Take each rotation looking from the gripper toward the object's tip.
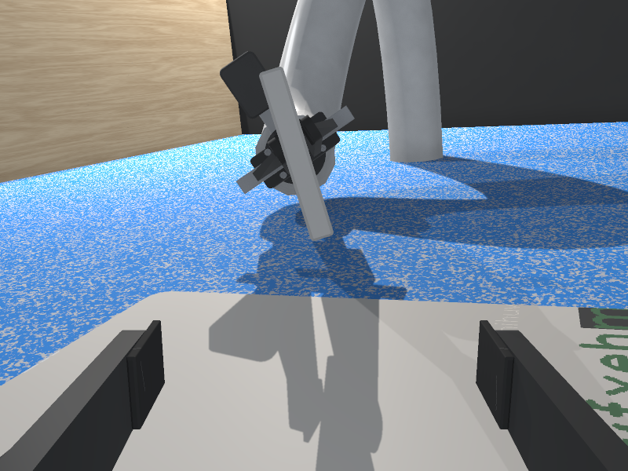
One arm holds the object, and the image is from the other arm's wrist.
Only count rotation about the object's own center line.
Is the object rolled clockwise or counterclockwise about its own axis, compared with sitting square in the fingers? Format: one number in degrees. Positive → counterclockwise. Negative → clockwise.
17
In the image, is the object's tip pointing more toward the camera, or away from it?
toward
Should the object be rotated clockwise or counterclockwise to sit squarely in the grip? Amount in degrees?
clockwise, 17°
